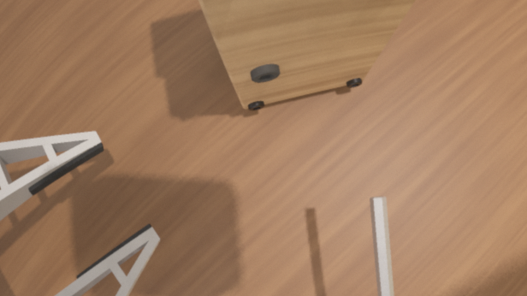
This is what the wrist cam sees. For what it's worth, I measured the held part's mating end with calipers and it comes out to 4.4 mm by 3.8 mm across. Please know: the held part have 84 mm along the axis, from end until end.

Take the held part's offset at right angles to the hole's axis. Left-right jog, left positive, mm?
21.9 mm

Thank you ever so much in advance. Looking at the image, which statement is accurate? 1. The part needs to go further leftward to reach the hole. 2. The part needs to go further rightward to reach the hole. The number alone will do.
1

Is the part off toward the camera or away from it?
toward

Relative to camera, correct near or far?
Far

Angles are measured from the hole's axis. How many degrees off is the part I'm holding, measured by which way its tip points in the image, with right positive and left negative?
11°

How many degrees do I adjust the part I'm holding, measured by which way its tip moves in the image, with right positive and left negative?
-11°

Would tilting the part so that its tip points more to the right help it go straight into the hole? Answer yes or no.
no
